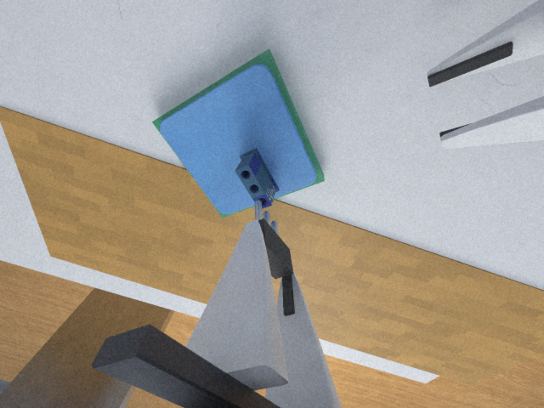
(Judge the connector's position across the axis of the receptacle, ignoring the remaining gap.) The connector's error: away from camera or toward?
Away from the camera.
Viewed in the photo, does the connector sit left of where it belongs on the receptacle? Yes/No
No
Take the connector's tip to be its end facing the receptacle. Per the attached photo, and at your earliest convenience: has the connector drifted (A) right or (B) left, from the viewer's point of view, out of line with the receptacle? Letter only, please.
A
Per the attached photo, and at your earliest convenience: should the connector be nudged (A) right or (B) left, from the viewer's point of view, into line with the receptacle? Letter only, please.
B
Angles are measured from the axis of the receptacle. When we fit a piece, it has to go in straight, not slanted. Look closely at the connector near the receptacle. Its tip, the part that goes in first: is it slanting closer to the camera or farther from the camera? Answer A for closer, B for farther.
A
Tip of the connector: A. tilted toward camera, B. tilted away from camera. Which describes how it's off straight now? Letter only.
A
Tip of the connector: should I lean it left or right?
Right.
